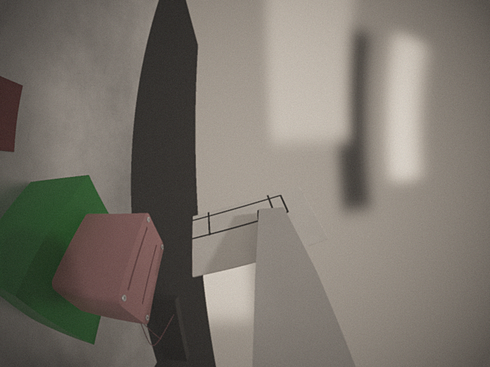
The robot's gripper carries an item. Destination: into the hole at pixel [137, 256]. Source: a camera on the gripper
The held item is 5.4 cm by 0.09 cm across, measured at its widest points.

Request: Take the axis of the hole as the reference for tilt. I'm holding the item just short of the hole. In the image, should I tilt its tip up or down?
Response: Up

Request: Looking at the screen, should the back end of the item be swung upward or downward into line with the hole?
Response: downward

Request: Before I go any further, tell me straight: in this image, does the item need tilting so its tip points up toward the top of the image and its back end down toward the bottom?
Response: Yes

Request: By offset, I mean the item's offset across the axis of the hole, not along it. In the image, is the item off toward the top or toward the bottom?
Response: Top

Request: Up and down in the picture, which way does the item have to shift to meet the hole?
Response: Down

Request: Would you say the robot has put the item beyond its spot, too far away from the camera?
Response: Yes

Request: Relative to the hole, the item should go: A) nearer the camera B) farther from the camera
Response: A

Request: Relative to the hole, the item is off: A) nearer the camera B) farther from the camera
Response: B

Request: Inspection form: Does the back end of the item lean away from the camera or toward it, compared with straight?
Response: The back end leans 5° toward the camera.
